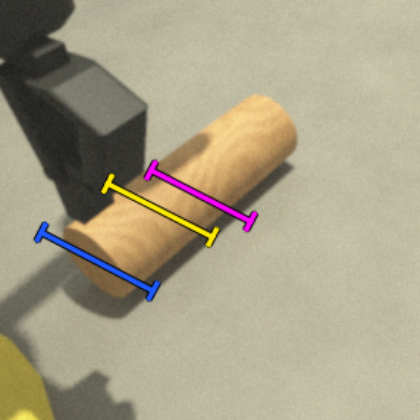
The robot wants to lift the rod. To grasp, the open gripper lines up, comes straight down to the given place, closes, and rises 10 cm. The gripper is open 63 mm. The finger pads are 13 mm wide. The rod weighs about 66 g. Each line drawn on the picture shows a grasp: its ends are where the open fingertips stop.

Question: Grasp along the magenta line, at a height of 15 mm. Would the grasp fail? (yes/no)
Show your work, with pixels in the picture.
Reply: Open fingertips: [151, 170] and [250, 221]
Way in: clear.
The fingers overlap it by 21 mm from their tips.
Width at the pads: 35 mm
Once gripped, the pads press on it head-on.
Weight: about 66 g
Center of mass: [192, 187], 1 mm horizontally from the middle of where it's gripped
The pads can hold that.
Answer: no
